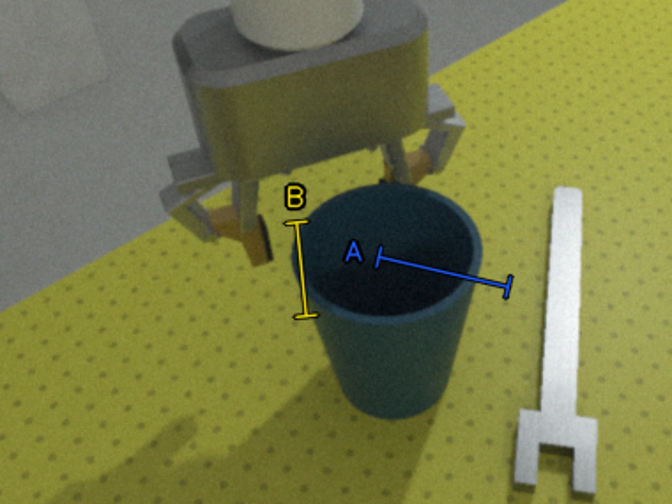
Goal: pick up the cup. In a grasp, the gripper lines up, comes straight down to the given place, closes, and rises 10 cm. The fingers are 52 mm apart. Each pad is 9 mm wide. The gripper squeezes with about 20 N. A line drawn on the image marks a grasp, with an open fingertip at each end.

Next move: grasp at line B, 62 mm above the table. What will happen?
A finger hits the cup on the way in.
